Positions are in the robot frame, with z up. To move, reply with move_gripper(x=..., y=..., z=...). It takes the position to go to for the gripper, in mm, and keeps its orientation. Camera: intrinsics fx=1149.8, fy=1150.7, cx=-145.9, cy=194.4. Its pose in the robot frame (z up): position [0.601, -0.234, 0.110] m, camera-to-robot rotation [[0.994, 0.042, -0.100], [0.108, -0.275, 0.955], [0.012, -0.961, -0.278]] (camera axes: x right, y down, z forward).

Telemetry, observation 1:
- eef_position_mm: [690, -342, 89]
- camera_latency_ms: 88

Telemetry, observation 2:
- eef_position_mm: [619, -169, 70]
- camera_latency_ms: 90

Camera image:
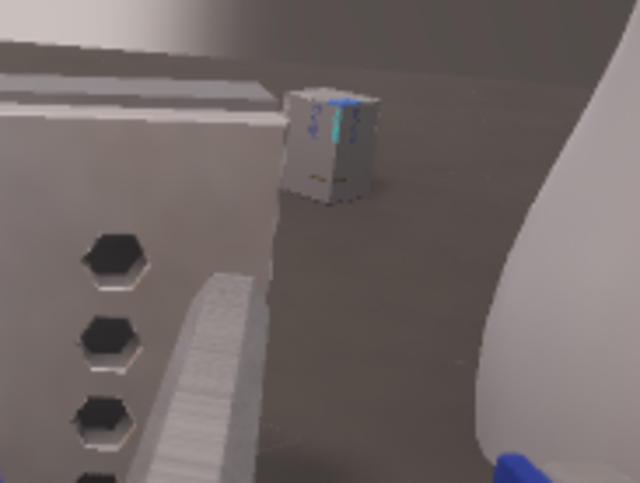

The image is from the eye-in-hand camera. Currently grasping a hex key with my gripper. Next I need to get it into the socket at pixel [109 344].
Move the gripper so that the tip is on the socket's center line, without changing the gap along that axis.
move_gripper(x=609, y=-169, z=54)
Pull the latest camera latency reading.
90 ms
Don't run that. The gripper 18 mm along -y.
move_gripper(x=619, y=-187, z=70)
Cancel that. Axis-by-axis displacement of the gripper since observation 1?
[-71, 173, -19]
